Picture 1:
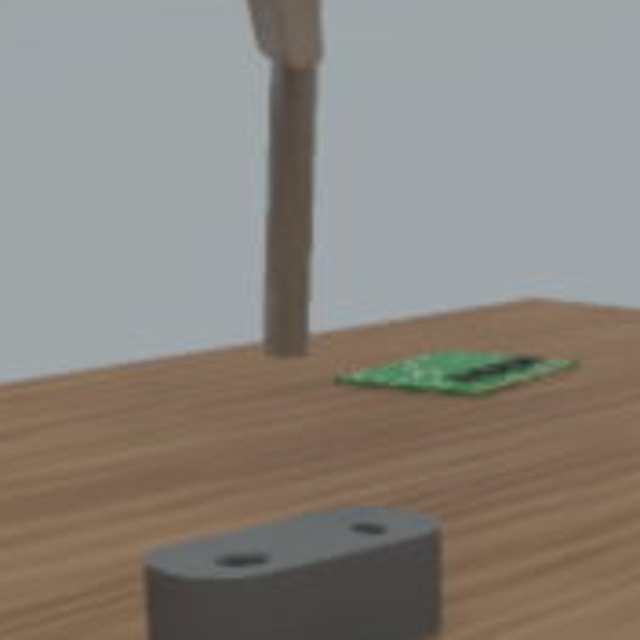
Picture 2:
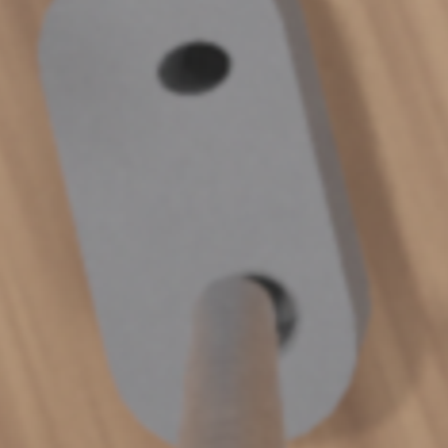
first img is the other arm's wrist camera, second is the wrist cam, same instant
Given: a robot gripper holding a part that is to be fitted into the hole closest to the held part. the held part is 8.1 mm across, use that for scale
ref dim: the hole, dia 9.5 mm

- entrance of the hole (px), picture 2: (254, 317)
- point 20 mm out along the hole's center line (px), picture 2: (227, 360)
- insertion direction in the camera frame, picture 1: [0.00, 0.97, 0.22]

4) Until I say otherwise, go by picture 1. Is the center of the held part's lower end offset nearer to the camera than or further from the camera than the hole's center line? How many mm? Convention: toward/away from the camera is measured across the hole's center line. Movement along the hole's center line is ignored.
0.0 mm
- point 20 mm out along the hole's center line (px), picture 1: (236, 451)

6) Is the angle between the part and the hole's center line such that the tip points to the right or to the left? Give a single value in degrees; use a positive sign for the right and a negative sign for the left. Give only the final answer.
-4

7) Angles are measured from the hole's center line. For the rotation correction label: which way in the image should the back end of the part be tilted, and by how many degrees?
Left, 4°
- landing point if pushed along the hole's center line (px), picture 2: (283, 243)
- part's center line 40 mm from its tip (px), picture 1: (292, 127)
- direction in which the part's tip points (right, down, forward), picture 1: [-0.09, 0.94, 0.34]
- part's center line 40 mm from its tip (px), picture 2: (231, 435)
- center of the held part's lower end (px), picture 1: (285, 352)
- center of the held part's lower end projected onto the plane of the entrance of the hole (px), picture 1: (293, 555)
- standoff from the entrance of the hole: 37.6 mm
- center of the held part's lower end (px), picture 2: (233, 318)

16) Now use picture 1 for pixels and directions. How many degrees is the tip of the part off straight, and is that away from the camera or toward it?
8°, away from the camera

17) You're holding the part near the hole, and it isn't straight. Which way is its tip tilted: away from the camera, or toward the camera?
away
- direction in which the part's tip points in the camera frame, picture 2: [0.01, 0.02, 1.00]

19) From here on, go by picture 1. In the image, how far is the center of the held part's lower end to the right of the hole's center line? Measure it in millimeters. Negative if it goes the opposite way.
+9.2

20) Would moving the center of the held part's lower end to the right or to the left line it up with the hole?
left
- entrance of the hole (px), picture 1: (241, 558)
